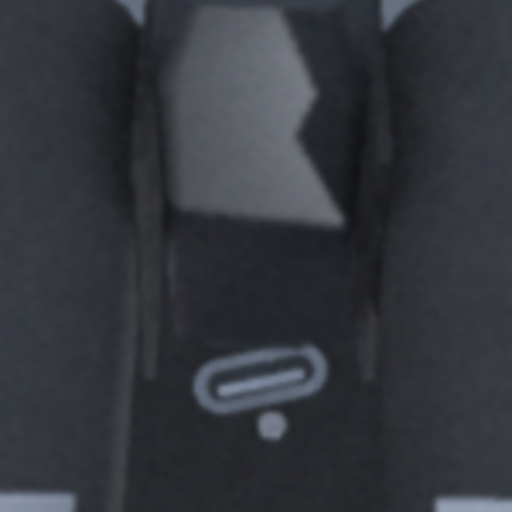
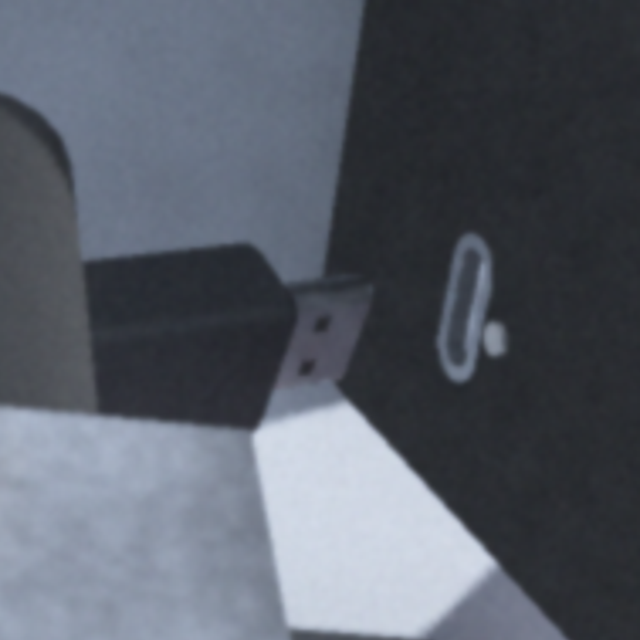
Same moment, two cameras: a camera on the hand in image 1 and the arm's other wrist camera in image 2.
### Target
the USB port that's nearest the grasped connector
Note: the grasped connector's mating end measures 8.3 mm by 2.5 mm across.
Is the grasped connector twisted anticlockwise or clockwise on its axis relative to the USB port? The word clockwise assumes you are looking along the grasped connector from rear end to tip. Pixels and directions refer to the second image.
clockwise

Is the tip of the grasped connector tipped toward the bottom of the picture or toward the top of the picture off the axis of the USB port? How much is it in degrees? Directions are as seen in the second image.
0°

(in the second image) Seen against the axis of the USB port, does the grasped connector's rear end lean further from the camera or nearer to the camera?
nearer

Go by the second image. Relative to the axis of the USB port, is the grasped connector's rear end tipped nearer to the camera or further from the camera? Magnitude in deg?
4° nearer

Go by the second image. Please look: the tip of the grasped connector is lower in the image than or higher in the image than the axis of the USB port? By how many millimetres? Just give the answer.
0 mm

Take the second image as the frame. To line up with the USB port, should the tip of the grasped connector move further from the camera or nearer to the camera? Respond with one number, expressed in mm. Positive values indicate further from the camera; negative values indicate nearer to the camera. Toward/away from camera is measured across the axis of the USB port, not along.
1

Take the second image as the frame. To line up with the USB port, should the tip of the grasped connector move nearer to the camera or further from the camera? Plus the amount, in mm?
1 mm further

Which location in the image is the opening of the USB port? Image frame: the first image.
(260, 378)

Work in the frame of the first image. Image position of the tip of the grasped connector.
(258, 335)

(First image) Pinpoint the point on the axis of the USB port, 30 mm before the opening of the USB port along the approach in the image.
(241, 178)

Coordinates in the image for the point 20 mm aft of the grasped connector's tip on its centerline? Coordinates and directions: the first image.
(260, 214)

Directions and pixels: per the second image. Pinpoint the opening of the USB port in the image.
(465, 308)

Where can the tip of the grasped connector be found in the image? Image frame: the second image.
(350, 327)

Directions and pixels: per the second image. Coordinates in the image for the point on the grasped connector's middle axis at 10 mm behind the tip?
(212, 346)

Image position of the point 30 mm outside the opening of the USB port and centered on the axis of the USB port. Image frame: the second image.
(31, 362)

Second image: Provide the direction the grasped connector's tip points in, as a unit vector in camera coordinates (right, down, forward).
[0.94, -0.14, 0.32]

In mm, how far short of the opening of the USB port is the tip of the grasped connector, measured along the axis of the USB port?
9 mm

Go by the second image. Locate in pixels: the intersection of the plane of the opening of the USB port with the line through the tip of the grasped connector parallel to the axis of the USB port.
(469, 312)

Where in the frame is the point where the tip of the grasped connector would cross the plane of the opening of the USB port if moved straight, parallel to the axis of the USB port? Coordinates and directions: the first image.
(262, 384)

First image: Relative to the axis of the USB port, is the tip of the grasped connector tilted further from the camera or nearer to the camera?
further

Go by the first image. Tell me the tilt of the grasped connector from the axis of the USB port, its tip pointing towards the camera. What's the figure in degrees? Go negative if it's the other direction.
-4
